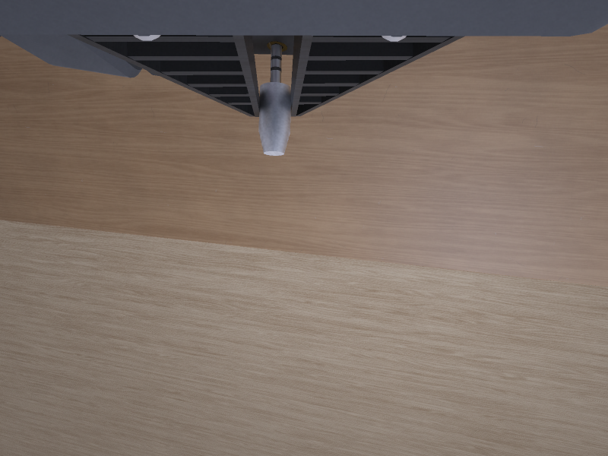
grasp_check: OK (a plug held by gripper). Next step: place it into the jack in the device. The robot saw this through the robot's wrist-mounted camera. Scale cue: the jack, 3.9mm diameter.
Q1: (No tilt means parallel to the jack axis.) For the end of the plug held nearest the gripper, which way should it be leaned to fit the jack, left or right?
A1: left

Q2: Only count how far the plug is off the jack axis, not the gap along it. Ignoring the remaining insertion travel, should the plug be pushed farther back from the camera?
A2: Yes.
